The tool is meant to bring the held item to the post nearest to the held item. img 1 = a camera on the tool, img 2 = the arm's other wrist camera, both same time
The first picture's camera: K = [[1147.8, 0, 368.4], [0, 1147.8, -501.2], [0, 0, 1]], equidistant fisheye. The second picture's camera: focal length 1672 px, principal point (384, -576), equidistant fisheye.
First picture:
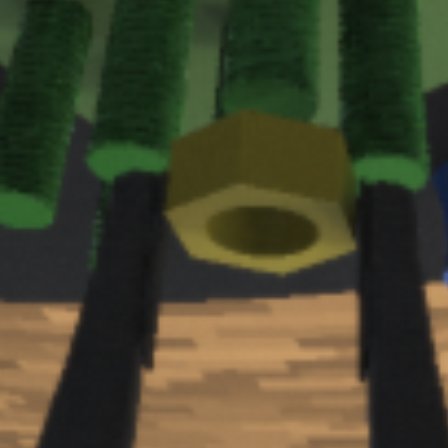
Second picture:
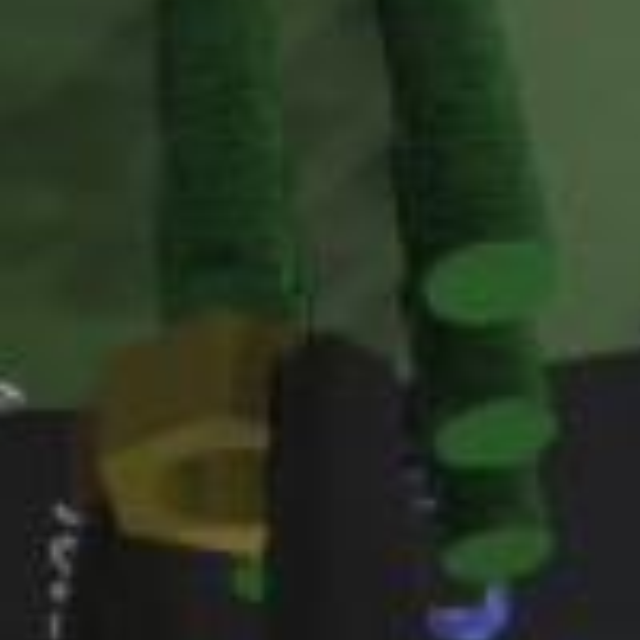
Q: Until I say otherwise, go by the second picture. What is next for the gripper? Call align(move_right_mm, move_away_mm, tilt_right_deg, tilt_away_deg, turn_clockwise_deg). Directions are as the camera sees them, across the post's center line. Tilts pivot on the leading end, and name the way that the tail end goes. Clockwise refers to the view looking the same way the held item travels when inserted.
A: align(0.0, 0.0, 0, 0, 0)
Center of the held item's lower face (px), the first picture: (266, 158)
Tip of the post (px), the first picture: (268, 109)
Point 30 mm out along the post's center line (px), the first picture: (256, 330)
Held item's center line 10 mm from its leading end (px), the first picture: (262, 230)
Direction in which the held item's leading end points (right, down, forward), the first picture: [-0.02, -0.42, 0.91]
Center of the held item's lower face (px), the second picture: (231, 385)
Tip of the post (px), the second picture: (227, 315)
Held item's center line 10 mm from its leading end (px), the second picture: (237, 487)
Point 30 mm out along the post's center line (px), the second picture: (245, 631)
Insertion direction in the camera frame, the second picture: [-0.10, -0.39, 0.92]
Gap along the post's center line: 7.3 mm
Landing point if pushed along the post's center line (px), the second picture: (227, 315)
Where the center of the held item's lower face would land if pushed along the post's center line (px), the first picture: (268, 109)
